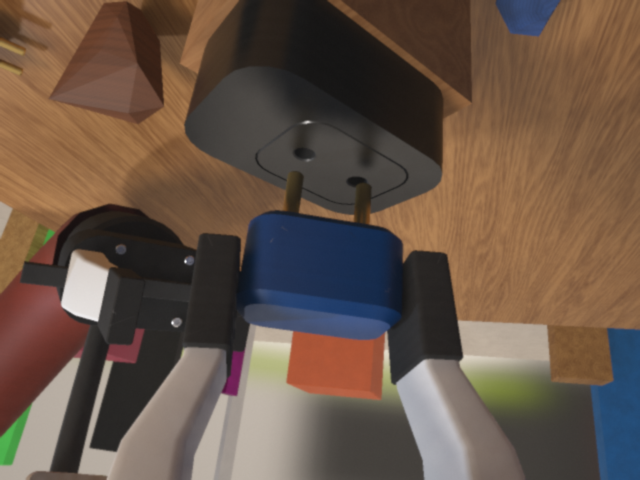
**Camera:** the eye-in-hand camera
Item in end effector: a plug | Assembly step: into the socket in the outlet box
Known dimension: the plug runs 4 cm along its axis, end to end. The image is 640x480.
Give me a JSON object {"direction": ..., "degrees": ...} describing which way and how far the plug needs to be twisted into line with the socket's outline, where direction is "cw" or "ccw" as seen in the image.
{"direction": "cw", "degrees": 30}
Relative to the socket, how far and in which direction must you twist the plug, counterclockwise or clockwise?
Twist it 30° clockwise.
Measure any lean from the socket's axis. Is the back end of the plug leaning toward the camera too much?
Yes
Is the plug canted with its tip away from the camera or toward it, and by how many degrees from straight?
Tip away from the camera, 3°
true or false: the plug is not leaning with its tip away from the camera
false
